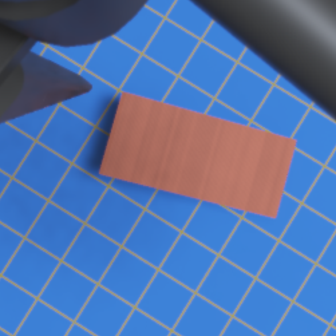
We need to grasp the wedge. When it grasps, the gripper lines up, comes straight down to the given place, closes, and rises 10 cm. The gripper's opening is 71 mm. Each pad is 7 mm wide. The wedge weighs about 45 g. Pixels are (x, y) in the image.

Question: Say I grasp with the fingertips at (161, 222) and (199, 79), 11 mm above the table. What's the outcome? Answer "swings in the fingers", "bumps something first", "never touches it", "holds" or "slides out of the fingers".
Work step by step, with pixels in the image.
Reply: Way in: clear.
The fingers overlap it by 9 mm from their tips.
Width at the pads: 39 mm
Once gripped, the pads press on it head-on.
Weight: about 45 g
Center of mass: (180, 150), 1 mm horizontally from the middle of where it's gripped
The pads can hold that.
Answer: holds
